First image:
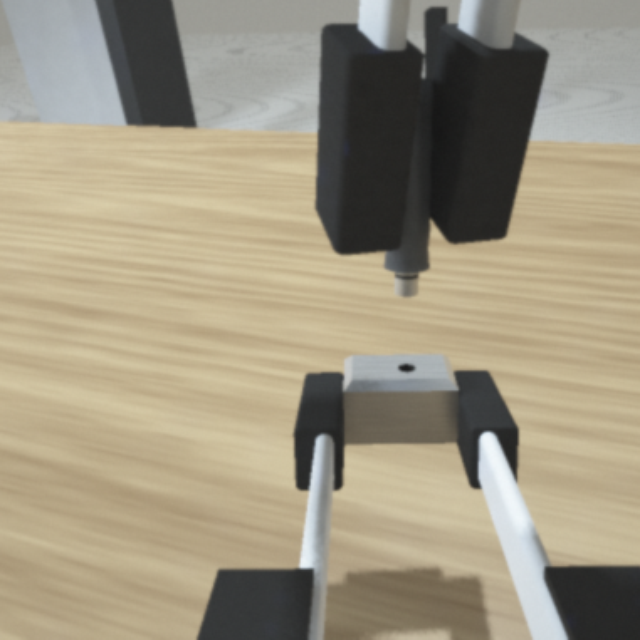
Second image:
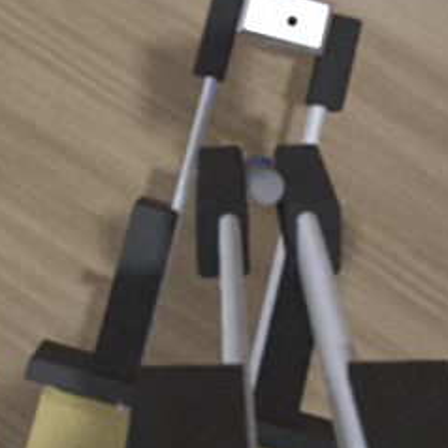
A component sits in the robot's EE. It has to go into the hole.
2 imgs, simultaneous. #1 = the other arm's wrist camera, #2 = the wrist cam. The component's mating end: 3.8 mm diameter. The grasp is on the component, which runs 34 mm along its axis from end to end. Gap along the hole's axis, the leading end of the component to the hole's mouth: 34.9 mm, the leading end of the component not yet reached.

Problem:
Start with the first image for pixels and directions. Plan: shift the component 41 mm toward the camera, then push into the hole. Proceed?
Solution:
No. That move goes the wrong way. Swing the component's rear end 2° toward the camera, pivoting on its leading end. Move the component 41 mm away from the camera. Then push it straight in.
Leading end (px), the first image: (406, 293)
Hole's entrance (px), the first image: (406, 368)
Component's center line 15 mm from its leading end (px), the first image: (407, 201)
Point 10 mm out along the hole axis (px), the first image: (407, 329)
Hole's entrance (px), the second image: (292, 21)
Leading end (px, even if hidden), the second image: (253, 168)
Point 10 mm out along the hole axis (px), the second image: (296, 18)
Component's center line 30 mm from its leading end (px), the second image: (264, 184)
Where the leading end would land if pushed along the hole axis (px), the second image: (247, 151)
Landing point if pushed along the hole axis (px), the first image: (405, 478)

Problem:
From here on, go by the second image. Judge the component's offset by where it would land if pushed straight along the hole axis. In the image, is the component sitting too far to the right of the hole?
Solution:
No
